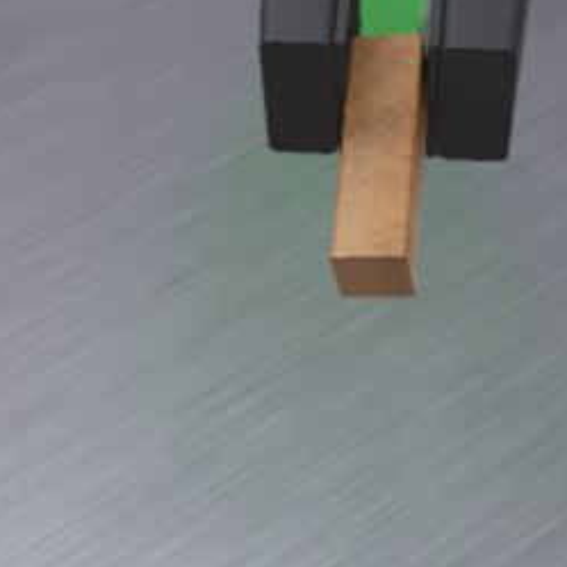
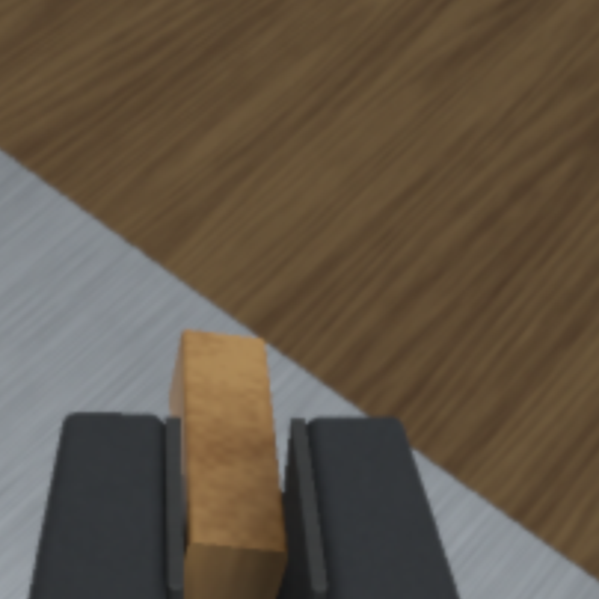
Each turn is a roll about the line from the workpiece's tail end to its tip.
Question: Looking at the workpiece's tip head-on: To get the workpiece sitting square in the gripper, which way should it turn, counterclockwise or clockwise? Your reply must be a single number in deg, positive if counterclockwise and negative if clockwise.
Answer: -7
